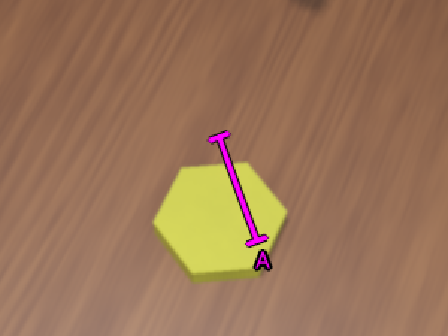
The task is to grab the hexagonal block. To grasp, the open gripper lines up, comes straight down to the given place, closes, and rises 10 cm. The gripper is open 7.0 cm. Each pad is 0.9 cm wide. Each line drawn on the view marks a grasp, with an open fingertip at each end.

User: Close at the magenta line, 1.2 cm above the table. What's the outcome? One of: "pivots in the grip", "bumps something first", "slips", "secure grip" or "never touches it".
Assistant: bumps something first
